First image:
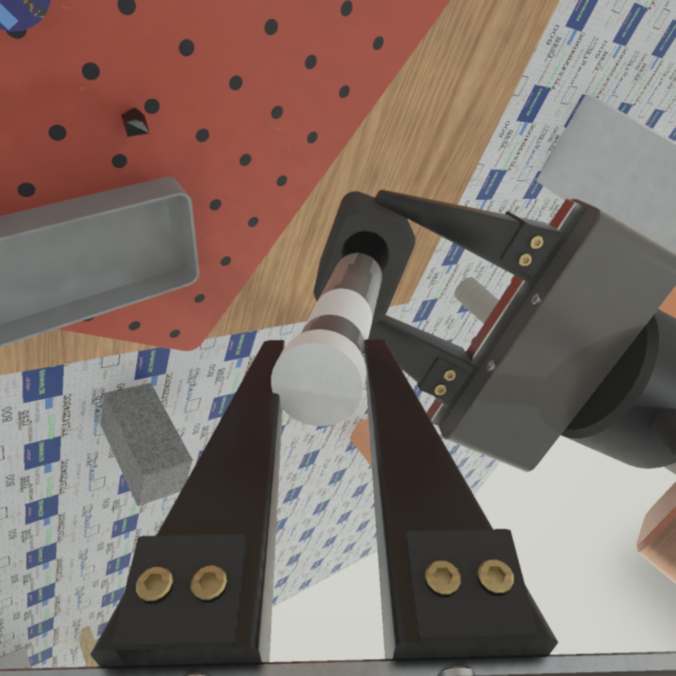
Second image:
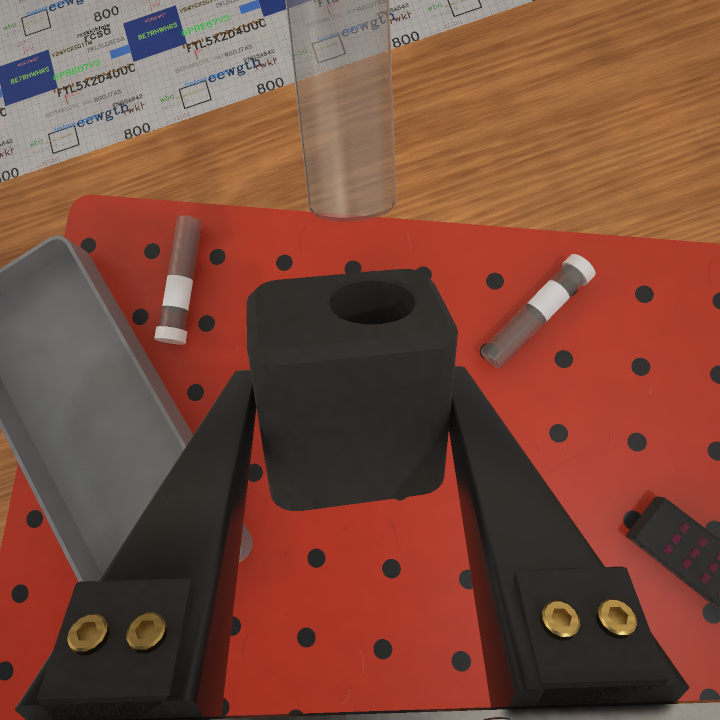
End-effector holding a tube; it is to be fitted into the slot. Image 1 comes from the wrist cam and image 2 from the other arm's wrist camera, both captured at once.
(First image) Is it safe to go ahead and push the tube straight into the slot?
Not yet. Swing the tube's tail end 6 degrees right, pivoting on its tip. Shift the tube 2.6 mm right and 2.5 mm toward the top of the picture. Then guide it straight in.
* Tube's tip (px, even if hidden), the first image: (358, 275)
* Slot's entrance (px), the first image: (365, 254)
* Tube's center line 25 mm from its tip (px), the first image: (349, 298)
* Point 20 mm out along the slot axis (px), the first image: (366, 269)
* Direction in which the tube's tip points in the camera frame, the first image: [0.13, -0.38, 0.91]
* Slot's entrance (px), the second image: (372, 299)
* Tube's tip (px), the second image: (353, 208)
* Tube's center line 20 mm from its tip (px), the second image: (344, 91)
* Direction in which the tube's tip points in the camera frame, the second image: [0.06, 0.85, 0.52]
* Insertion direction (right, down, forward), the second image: [0.01, 0.80, 0.60]
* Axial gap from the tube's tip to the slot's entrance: 18.8 mm
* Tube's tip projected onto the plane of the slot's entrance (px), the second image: (355, 296)
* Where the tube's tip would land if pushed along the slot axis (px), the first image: (358, 261)

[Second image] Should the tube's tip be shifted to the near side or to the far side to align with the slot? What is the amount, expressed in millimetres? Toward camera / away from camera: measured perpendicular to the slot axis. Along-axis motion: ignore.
1.1 mm to the near side
